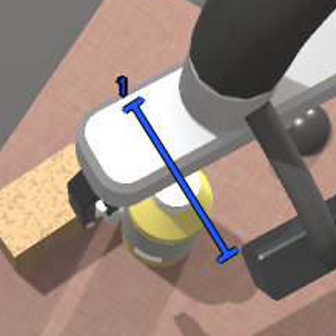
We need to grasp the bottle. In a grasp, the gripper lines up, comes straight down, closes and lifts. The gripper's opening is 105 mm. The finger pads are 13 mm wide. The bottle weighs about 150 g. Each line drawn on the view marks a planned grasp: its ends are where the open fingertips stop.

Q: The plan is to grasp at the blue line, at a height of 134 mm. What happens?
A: The fingers miss it, and close on air.
